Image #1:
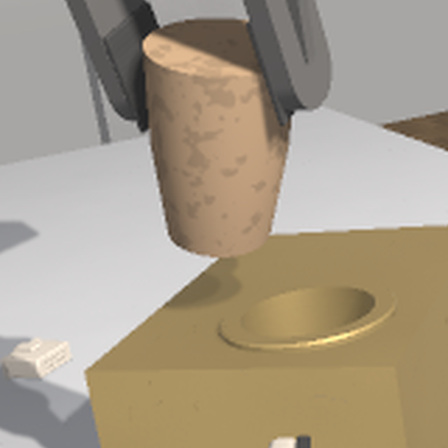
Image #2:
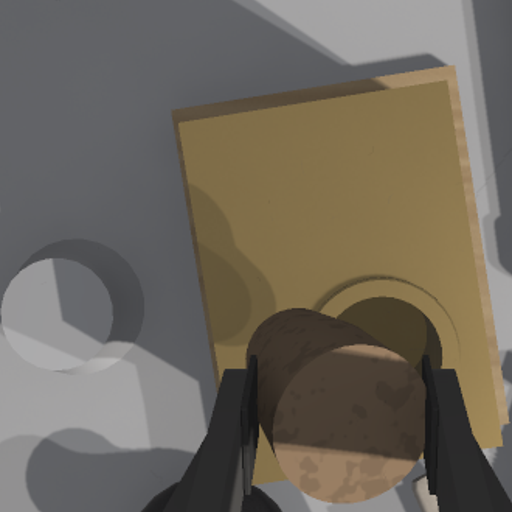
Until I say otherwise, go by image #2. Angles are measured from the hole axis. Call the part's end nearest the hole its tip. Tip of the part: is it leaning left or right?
Left.
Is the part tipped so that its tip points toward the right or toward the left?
Its tip points toward the left.
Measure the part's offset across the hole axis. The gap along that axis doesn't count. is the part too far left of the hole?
yes
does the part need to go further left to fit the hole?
no
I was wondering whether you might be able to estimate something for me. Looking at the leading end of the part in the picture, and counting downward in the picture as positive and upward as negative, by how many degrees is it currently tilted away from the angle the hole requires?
-8.8°
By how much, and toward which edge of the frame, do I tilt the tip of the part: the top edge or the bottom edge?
8.8° toward the bottom edge
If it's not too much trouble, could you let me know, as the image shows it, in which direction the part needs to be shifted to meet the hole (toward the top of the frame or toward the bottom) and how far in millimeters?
Toward the bottom of the frame, 2.2 mm
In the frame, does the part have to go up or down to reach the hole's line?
It has to go down in the frame.
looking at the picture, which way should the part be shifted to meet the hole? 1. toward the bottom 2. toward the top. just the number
1
